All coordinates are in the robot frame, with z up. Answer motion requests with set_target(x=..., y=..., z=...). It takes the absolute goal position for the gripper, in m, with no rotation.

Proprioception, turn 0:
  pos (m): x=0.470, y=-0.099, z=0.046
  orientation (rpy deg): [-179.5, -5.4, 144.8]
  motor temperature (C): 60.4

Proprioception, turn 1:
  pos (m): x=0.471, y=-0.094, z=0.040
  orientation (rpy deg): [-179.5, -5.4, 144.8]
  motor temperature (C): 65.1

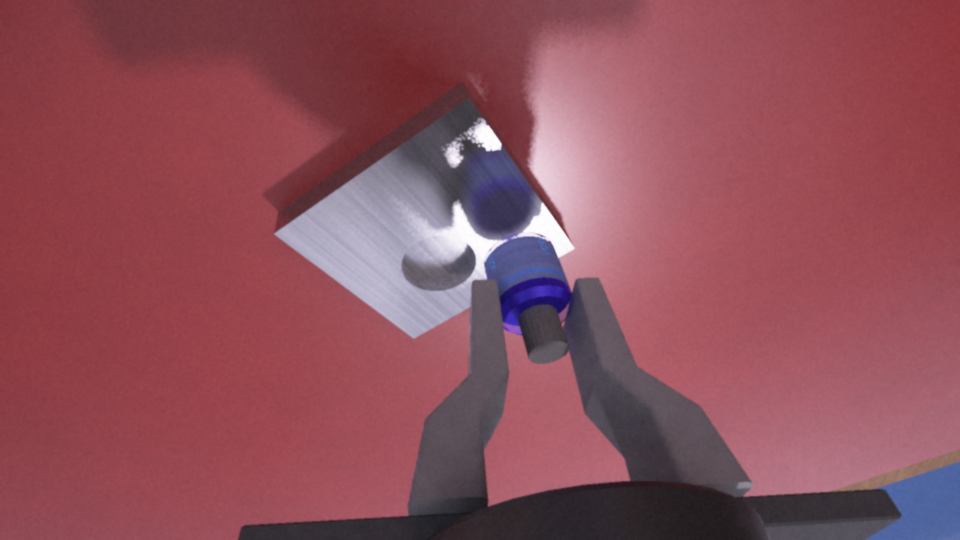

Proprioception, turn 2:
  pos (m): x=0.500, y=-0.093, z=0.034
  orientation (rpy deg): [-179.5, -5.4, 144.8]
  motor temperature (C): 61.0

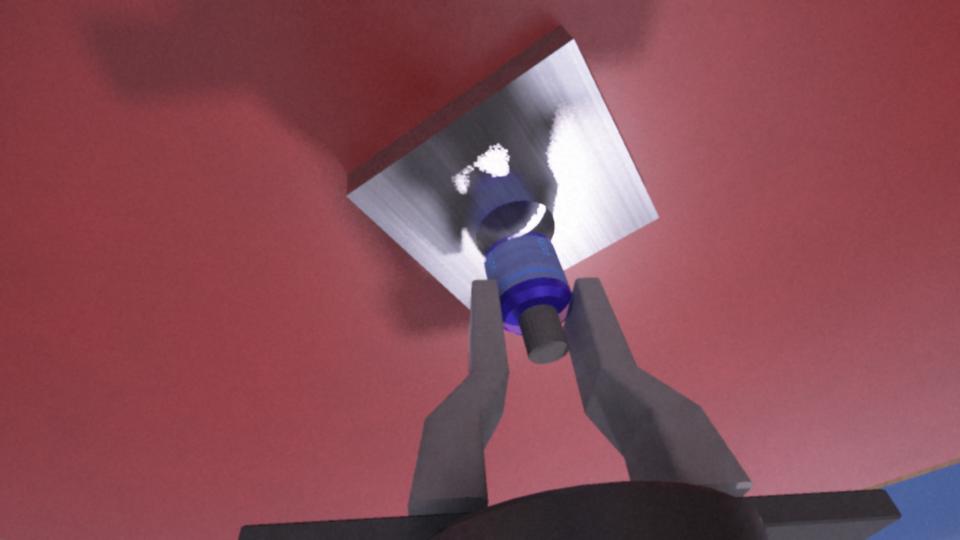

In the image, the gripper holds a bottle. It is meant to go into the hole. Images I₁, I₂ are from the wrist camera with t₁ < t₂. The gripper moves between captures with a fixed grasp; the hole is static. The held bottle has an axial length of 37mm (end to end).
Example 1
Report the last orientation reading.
[-179.5, -5.4, 144.8]
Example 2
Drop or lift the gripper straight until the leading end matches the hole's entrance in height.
set_target(x=0.500, y=-0.093, z=0.030)
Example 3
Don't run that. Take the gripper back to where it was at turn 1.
set_target(x=0.471, y=-0.094, z=0.040)
